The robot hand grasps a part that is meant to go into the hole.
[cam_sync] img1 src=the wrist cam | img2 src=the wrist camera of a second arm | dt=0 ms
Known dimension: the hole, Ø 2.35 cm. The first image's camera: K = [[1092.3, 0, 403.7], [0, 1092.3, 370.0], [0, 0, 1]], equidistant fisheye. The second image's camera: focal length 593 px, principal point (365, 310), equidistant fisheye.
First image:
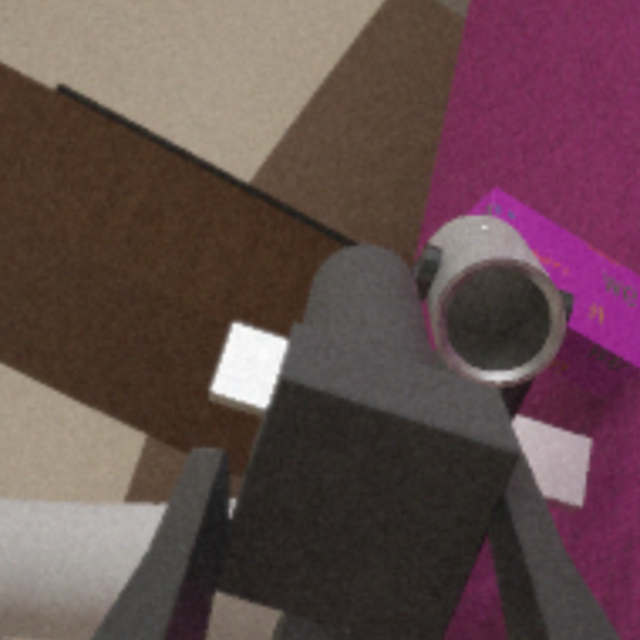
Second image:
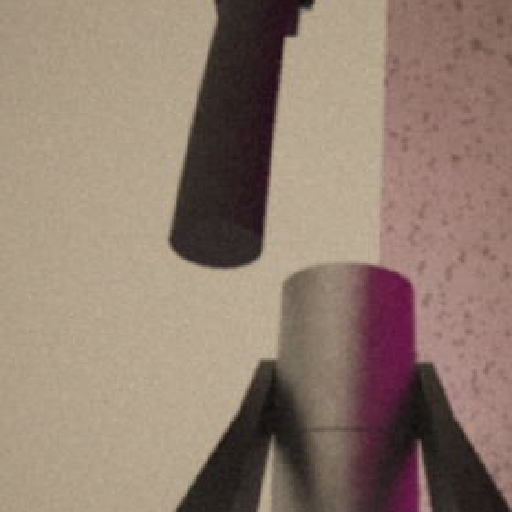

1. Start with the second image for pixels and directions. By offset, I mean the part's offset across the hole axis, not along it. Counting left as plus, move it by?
-30.6 mm
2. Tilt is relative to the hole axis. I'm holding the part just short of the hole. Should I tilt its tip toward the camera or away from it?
Away from the camera.
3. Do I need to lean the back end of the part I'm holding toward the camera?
Yes.
